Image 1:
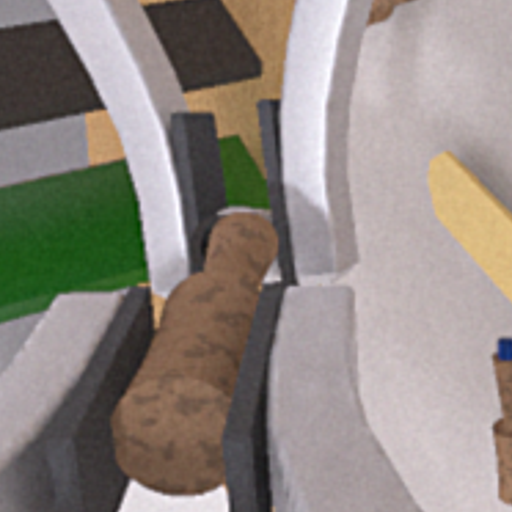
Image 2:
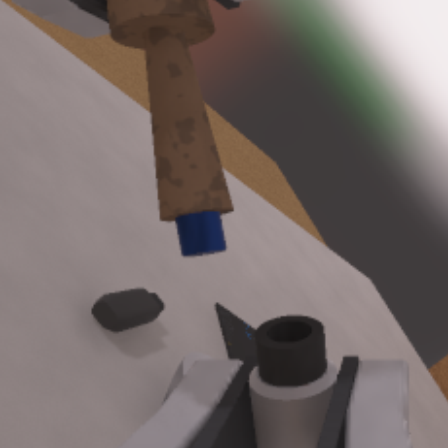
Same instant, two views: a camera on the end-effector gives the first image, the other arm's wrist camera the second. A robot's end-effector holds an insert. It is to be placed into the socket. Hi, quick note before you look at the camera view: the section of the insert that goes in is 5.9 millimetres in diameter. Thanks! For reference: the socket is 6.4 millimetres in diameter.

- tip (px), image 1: (249, 229)
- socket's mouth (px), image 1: (218, 245)
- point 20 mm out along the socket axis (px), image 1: (162, 244)
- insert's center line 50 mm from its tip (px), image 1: (187, 413)
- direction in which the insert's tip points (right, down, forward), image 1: [-0.01, -0.32, 0.95]
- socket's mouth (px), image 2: (289, 331)
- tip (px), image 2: (204, 253)
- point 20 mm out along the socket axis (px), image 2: (277, 198)
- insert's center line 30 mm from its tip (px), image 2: (163, 32)
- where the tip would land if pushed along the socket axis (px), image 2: (216, 334)
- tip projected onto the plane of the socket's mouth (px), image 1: (278, 231)

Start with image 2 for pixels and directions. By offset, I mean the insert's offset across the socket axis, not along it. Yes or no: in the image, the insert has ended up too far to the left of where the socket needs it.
Yes

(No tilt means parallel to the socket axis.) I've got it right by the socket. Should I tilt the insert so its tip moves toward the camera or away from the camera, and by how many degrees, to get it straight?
Tip away from the camera, 26°

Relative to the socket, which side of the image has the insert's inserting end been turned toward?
Right

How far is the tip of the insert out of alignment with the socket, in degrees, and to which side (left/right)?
4 degrees, right

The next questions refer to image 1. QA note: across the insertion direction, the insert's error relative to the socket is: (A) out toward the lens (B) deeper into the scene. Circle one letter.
A

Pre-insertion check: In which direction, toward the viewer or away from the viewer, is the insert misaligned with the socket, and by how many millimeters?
Toward the viewer, 9.9 mm
